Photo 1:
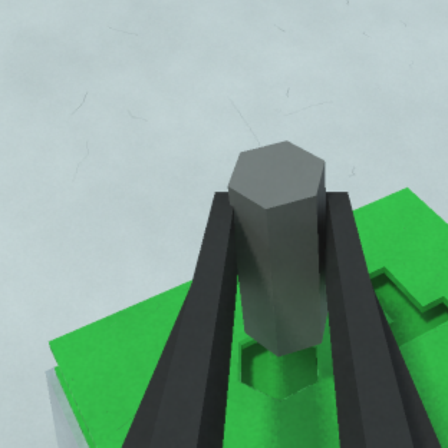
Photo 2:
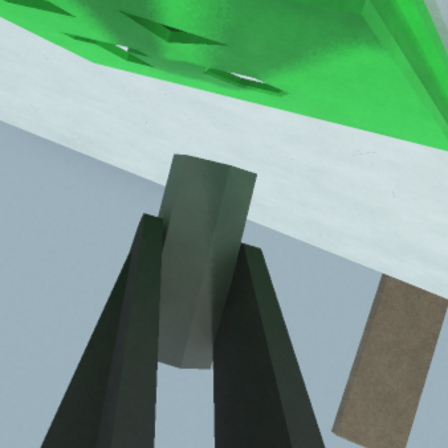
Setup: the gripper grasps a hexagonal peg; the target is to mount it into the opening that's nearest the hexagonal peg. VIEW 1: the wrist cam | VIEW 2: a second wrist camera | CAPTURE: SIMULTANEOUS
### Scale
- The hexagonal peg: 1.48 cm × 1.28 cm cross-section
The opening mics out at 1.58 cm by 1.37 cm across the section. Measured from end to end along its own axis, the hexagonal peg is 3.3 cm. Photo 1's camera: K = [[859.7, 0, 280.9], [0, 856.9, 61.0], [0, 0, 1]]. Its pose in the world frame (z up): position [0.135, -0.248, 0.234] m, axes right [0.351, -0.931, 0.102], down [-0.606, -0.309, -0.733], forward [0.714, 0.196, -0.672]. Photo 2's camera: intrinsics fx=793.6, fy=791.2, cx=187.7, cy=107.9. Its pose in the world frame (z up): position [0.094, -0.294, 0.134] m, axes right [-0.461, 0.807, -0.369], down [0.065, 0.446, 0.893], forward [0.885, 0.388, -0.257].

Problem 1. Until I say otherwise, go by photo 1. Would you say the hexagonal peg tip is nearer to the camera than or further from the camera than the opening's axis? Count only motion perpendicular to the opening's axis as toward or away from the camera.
Nearer

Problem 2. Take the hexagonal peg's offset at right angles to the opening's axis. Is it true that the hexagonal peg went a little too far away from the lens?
No

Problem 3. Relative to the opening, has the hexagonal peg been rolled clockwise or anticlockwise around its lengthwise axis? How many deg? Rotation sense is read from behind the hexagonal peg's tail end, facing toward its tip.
Clockwise, 12.8°

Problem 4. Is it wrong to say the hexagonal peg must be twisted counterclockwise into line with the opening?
No

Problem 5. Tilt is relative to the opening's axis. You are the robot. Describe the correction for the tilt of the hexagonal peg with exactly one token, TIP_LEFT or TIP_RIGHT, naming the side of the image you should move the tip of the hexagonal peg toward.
TIP_LEFT

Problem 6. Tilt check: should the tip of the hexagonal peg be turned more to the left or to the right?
left

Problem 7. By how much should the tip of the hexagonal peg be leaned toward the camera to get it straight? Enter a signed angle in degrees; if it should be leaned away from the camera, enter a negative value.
2.0°

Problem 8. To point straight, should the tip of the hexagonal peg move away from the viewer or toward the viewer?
toward
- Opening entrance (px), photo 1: (279, 360)
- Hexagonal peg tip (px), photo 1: (287, 319)
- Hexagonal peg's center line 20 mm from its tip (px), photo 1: (281, 234)
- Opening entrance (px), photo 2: (245, 82)
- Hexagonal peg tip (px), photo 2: (215, 163)
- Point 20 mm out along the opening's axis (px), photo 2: (211, 191)
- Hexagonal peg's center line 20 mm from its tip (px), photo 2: (186, 280)
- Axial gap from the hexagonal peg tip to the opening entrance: 15.3 mm
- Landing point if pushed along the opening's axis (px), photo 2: (241, 78)
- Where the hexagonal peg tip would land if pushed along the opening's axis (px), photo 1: (286, 378)
